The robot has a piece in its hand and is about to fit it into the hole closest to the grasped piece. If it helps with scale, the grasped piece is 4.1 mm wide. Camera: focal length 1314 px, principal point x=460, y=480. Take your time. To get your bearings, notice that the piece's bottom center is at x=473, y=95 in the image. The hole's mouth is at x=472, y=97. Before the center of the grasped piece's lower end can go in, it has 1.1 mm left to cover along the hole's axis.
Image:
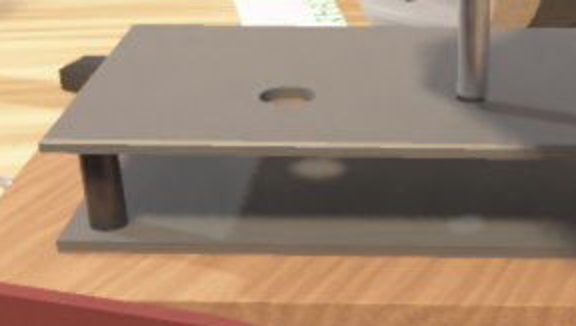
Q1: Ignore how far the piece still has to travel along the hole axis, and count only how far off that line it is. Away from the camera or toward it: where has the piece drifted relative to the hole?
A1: Toward it

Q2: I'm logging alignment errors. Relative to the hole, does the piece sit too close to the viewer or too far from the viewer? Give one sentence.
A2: It sits too close to the viewer.

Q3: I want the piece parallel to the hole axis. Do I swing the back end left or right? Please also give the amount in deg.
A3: Left, 0.1 degrees

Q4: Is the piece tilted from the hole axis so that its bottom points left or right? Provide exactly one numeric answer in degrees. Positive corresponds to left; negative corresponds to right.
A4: 0.1

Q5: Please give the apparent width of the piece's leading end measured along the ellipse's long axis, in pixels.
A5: 25 px

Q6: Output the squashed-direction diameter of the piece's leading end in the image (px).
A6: 8 px

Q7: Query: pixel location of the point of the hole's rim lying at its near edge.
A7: x=472, y=103

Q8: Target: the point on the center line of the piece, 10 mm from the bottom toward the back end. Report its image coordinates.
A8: x=473, y=16

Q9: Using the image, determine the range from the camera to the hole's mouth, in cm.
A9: 18.1 cm

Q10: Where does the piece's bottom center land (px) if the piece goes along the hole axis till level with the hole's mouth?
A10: x=472, y=103

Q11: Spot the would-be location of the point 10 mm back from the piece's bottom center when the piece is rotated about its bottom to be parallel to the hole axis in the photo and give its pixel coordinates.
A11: x=473, y=16

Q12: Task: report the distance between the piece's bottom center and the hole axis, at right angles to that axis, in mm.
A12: 2.2 mm
